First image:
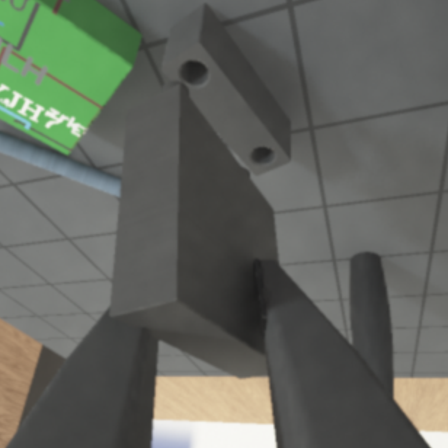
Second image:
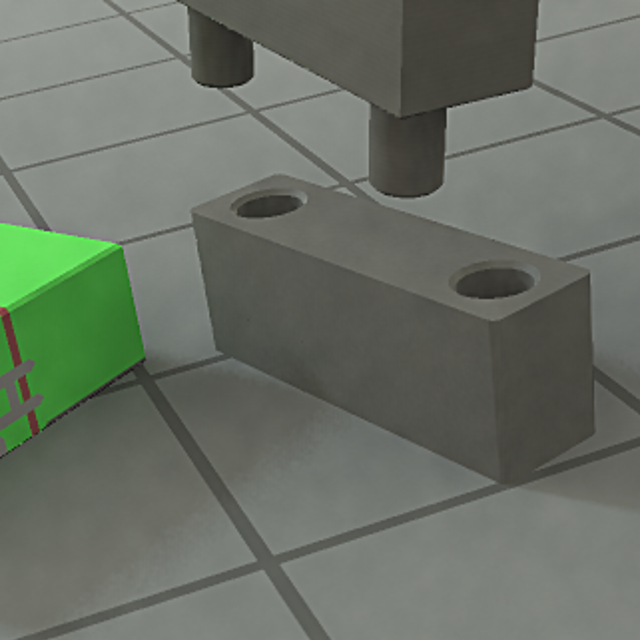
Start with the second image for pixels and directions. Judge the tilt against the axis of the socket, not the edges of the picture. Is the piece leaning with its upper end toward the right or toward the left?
Its upper end is leaning toward the right.
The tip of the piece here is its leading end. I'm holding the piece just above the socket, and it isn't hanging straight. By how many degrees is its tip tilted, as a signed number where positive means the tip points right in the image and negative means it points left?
-7°
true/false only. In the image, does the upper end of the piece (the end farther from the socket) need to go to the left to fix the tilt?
true
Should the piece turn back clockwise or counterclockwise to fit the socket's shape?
counterclockwise
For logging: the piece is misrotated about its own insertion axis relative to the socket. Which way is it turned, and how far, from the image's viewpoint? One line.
clockwise 8 degrees
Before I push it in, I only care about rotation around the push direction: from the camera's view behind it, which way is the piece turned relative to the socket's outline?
Clockwise
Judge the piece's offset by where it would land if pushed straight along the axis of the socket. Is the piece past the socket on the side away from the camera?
Yes
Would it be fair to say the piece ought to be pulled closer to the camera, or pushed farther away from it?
pulled
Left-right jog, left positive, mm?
-7 mm
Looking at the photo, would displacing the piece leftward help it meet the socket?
No
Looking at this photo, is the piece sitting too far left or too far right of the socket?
It's sitting too far left.
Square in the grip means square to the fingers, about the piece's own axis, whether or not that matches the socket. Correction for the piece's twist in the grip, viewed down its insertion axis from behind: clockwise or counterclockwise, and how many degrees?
Clockwise 28°
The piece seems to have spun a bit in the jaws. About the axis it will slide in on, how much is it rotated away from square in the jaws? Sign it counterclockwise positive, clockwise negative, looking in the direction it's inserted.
28°
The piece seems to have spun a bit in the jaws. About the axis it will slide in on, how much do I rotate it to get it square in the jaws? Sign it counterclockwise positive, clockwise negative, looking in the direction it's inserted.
-28°
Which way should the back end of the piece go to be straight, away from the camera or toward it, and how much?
Away from the camera, 3 degrees.
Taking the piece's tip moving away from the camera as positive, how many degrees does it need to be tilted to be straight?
-3°
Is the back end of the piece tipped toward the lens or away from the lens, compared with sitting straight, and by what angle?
Toward the lens, 3°
